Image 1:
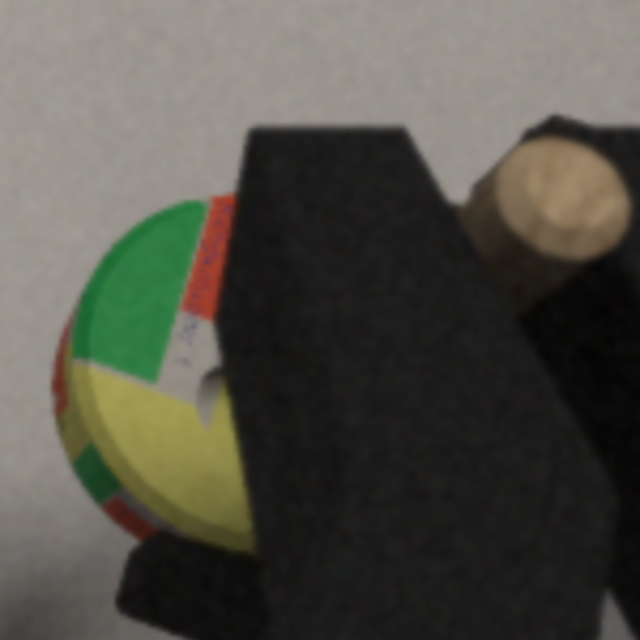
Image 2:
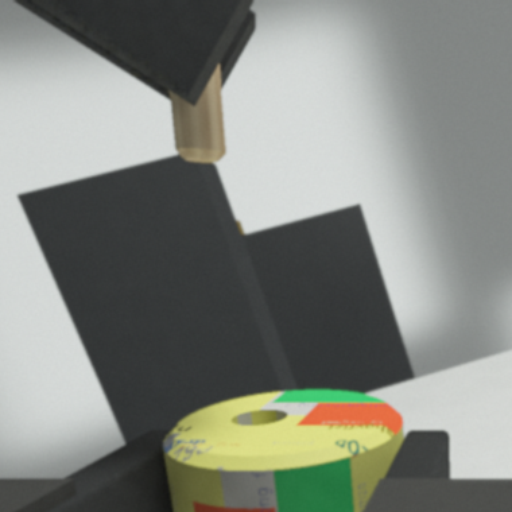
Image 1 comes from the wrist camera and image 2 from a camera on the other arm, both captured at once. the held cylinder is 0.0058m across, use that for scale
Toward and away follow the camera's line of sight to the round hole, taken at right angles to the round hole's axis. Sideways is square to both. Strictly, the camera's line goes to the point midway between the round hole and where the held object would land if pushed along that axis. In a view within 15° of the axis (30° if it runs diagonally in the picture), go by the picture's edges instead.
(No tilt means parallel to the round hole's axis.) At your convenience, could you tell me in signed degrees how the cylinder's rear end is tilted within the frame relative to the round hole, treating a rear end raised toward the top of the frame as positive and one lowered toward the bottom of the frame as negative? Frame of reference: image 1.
+2°
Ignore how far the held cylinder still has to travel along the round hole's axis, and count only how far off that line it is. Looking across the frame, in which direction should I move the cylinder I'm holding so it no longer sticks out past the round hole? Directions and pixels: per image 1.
To the left.
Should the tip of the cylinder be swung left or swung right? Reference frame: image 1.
It should be swung left.
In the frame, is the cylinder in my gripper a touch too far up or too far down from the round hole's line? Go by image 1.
down
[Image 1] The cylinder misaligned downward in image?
Yes
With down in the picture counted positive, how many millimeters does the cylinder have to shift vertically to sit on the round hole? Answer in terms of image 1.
-3.2 mm
